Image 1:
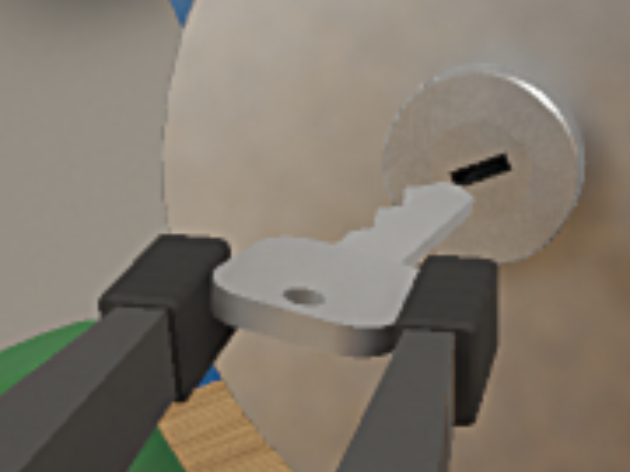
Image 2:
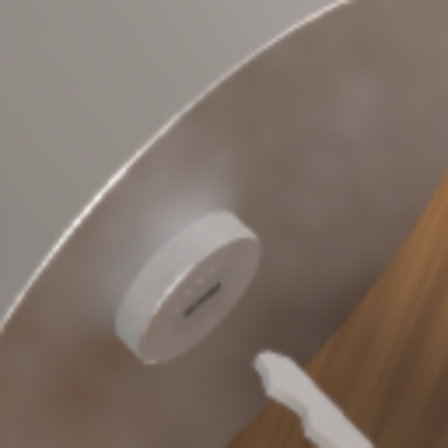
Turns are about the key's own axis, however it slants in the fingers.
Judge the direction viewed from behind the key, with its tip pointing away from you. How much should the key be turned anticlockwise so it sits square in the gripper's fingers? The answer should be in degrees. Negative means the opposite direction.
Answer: 9

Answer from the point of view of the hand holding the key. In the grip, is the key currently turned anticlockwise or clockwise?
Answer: Clockwise
